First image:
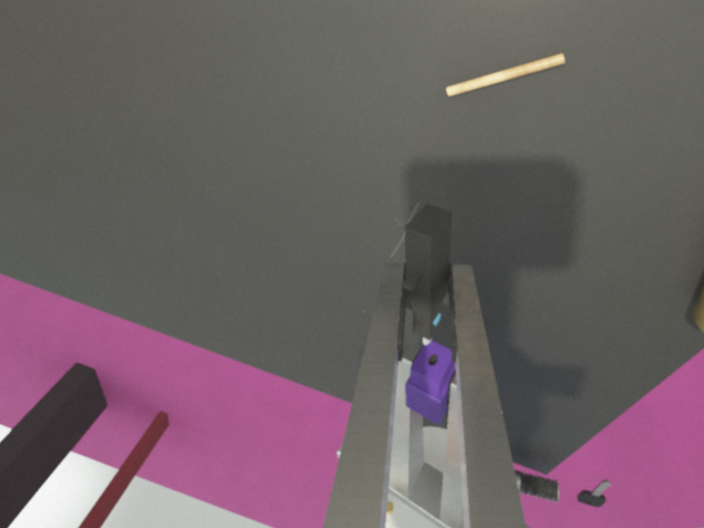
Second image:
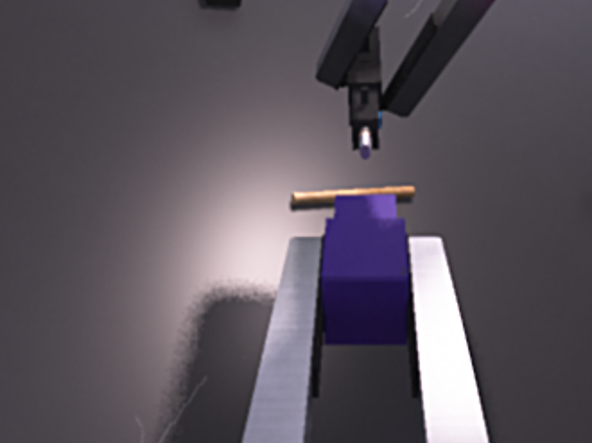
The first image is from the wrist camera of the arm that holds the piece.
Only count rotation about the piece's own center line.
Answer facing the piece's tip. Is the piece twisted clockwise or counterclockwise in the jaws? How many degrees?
counterclockwise, 28°
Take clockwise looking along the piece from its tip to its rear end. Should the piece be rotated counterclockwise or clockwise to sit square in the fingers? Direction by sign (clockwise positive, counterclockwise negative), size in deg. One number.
28
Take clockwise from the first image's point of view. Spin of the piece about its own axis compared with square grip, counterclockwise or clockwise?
clockwise
